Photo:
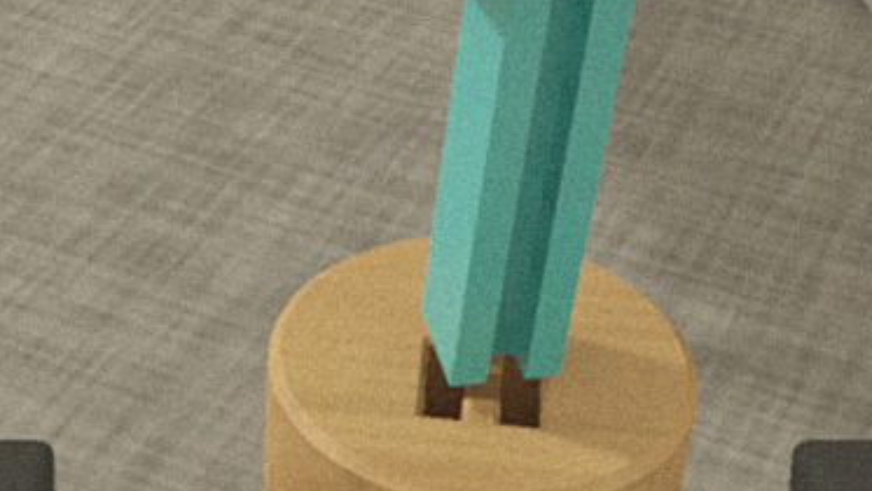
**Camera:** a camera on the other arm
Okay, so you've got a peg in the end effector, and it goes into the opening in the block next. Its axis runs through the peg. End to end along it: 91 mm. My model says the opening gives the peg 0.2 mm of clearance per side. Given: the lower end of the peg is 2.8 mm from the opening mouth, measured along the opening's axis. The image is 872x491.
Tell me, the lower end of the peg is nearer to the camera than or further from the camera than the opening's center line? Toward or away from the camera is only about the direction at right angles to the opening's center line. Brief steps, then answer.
Tip at [489, 341], opening at [483, 381]
Gap along the axis ≈ 2.8 mm
Pushed straight in, it lands at [487, 363]
Its miss has a component of 18.4 px further from the camera
Scale that way ≈ 6.24 px/mm
Offset = 18.4 / 6.24 = 2.9 mm
Final answer: Further

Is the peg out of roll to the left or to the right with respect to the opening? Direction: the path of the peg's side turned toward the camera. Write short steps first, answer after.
Across its tip, its midline runs from [435, 346] to [543, 336]
Matched to the opening, that would run from [433, 333] to [545, 349]
So it's rolled about 19° to the right
Final answer: Right

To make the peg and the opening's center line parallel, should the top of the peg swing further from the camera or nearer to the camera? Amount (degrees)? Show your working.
If it were straight, the peg would be seen about 52° from end-on
It's seen about 48° from end-on
Its top leans 52 - 48 = 4° nearer to the camera, so its tip points further from the camera
Final answer: Further, 4°

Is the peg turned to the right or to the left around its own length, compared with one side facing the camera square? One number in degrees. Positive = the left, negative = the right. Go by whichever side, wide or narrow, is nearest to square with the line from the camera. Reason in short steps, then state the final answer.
Across its tip, its midline runs from [435, 346] to [543, 336]
Square to the camera, that would run from [433, 331] to [545, 351]
So it's rolled about 23° to the right
Final answer: -23

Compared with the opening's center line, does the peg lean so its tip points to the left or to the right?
Left
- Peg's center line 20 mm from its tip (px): [515, 187]
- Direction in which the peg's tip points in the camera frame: [-0.06, 0.78, 0.62]
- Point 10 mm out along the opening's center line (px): [492, 301]
